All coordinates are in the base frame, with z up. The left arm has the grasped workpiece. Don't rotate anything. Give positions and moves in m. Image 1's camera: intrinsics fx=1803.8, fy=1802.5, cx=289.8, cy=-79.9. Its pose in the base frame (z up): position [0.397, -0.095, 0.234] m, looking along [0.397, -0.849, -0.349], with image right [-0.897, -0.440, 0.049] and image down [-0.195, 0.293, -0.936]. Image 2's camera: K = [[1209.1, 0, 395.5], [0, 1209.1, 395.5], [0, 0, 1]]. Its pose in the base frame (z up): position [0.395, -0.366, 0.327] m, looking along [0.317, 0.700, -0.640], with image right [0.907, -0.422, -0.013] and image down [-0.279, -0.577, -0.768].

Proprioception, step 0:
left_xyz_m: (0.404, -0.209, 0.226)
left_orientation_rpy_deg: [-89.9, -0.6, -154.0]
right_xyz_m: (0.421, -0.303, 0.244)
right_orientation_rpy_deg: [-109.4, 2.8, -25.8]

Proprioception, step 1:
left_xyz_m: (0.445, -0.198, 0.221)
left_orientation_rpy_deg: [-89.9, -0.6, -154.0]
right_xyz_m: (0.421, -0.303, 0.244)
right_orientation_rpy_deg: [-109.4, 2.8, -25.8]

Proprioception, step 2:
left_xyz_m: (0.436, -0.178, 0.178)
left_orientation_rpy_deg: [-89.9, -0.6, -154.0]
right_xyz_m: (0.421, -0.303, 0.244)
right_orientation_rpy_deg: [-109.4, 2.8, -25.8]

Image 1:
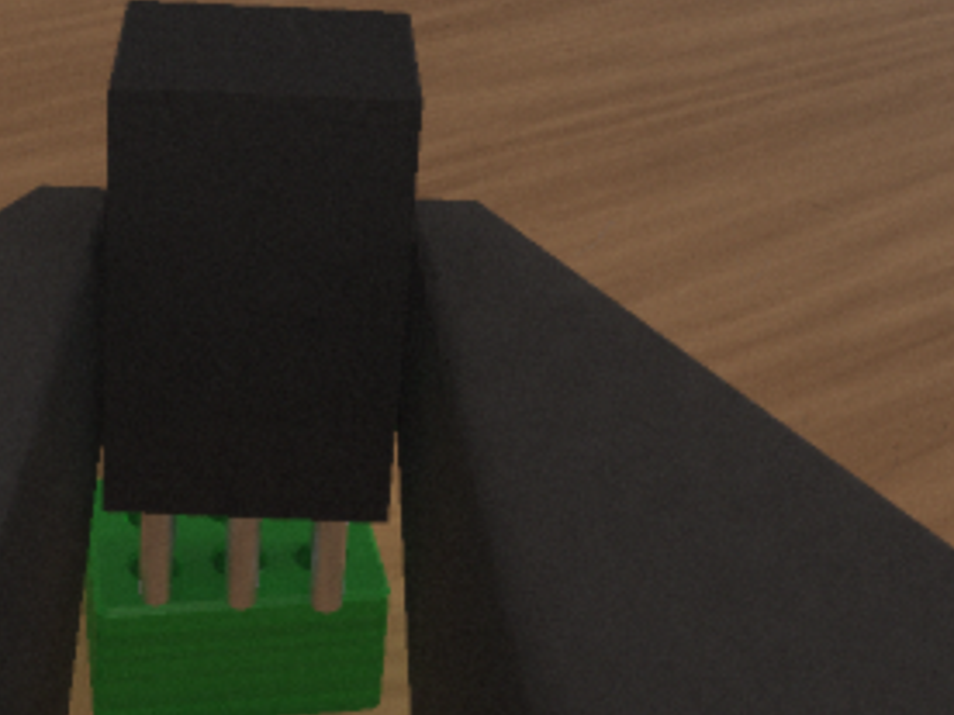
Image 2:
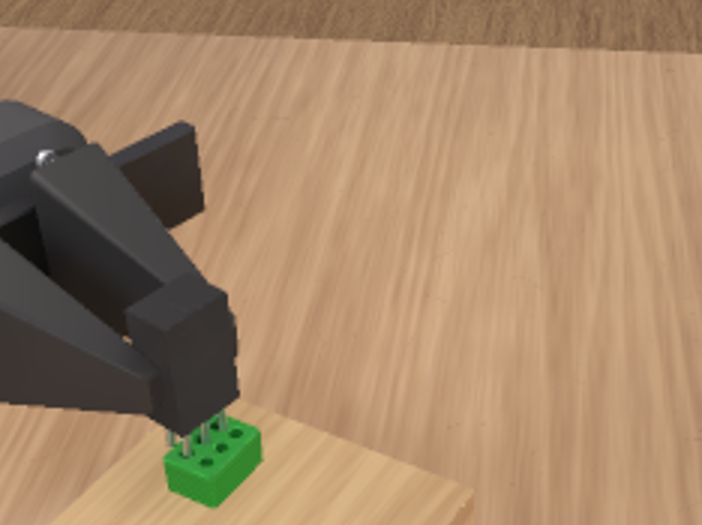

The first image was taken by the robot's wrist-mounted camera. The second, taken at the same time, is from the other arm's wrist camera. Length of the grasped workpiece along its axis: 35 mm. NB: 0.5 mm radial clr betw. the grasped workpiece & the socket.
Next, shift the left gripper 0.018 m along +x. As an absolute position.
(0.454, -0.178, 0.178)
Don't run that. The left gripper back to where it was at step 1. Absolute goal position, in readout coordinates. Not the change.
(0.445, -0.198, 0.221)
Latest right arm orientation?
[-109.4, 2.8, -25.8]
